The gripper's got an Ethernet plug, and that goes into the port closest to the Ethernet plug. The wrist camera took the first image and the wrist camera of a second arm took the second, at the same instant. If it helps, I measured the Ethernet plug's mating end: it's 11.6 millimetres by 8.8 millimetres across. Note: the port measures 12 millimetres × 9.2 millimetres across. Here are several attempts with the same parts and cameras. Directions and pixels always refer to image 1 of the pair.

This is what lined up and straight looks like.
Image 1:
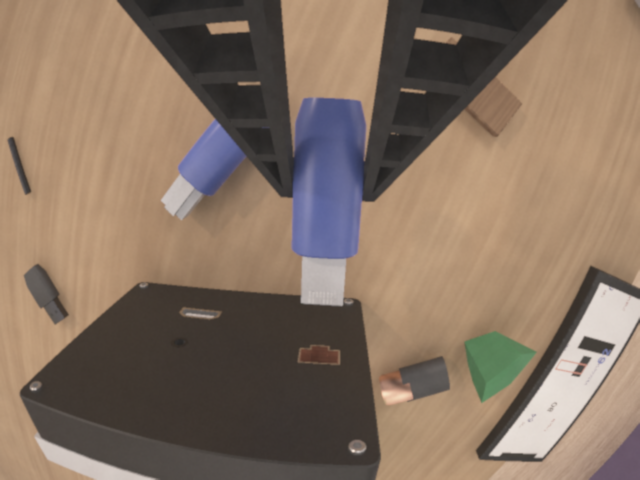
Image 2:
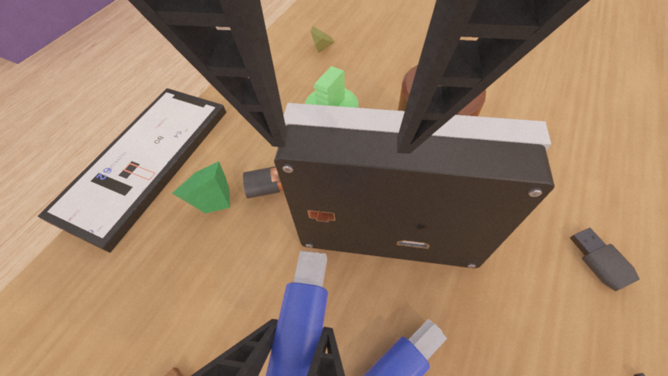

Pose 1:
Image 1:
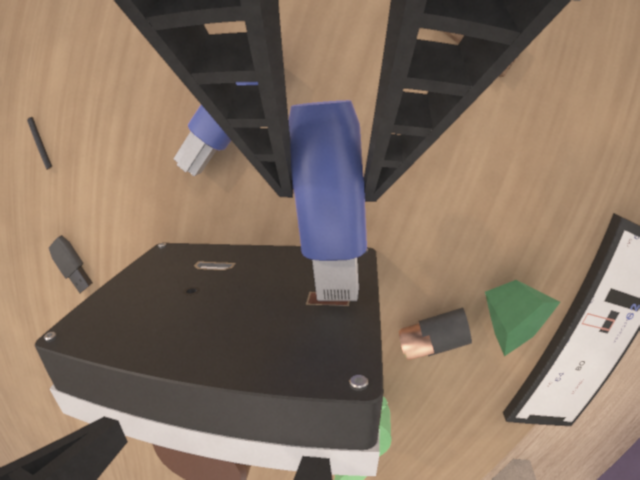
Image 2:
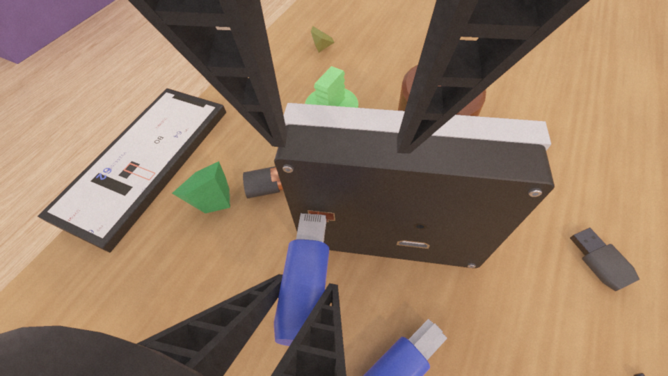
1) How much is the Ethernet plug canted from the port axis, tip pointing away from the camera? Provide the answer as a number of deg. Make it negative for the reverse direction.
4
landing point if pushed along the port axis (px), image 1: (338, 302)

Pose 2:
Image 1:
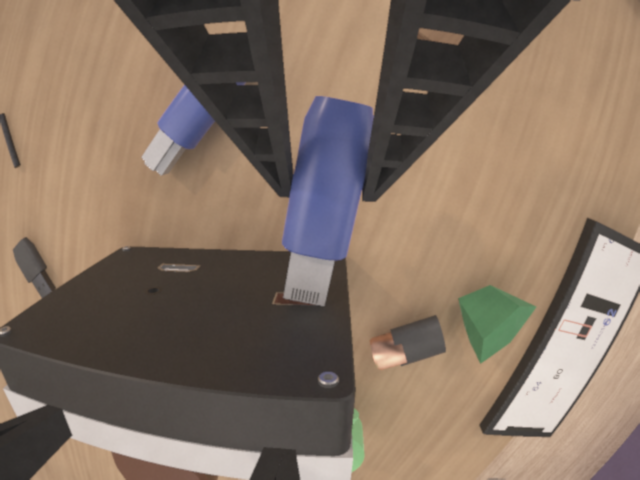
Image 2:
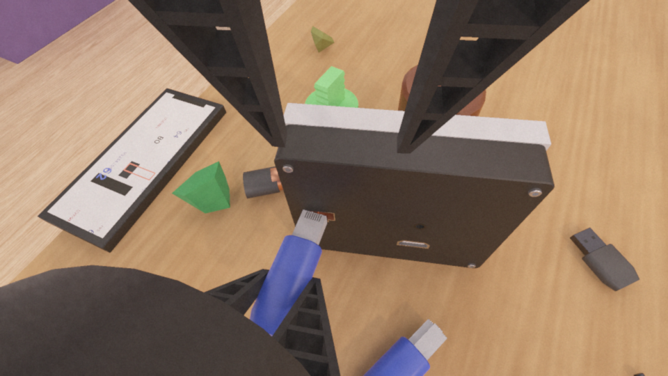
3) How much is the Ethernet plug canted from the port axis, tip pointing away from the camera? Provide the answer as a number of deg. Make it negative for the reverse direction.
1
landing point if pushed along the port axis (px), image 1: (304, 301)

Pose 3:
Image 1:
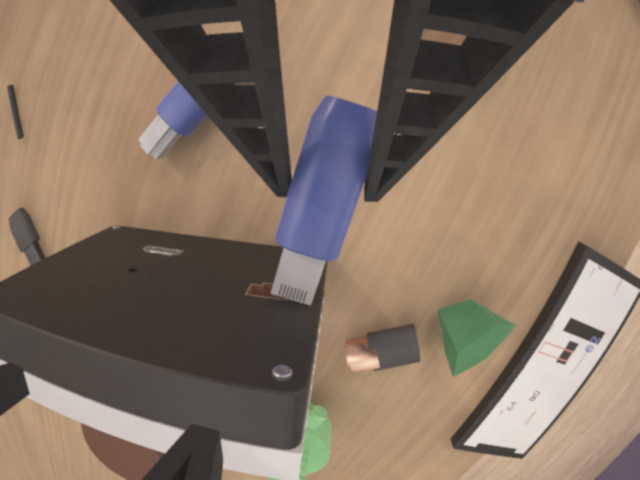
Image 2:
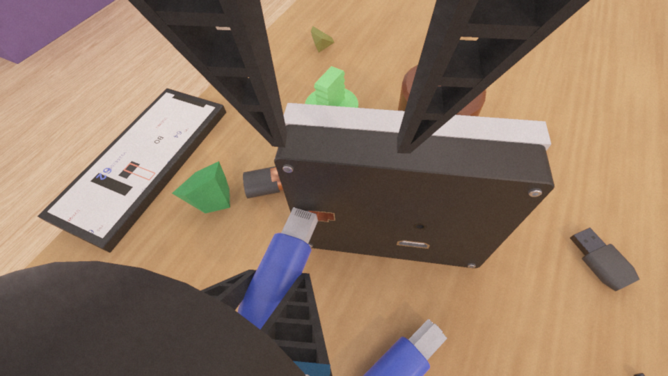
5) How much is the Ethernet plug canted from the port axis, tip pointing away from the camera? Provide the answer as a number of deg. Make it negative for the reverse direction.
1
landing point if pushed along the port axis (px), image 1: (291, 298)
